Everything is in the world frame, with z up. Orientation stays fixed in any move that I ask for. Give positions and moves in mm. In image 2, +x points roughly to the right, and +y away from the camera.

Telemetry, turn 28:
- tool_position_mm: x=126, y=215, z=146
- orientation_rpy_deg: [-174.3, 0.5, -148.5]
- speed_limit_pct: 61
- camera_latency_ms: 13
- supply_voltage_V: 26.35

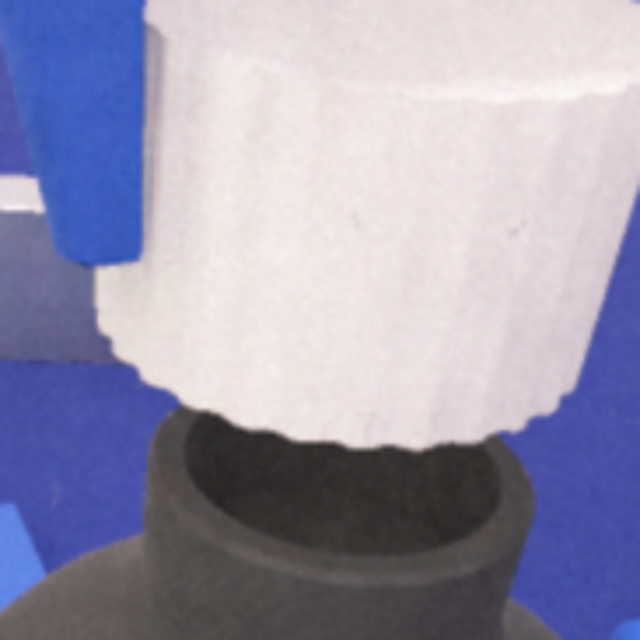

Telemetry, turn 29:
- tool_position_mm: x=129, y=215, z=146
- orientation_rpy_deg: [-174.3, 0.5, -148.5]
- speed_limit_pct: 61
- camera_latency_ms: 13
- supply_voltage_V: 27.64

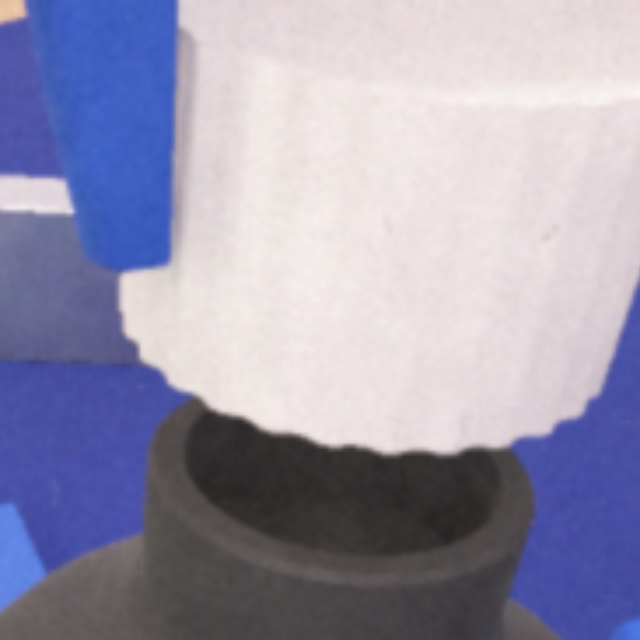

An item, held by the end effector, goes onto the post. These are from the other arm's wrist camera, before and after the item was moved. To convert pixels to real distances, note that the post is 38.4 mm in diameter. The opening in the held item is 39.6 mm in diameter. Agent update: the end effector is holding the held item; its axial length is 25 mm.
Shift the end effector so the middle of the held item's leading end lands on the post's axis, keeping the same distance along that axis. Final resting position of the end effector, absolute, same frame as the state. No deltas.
x=130, y=215, z=146

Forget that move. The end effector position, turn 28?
x=126, y=215, z=146

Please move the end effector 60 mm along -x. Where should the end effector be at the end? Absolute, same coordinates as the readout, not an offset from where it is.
x=69, y=215, z=146

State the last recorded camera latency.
13 ms
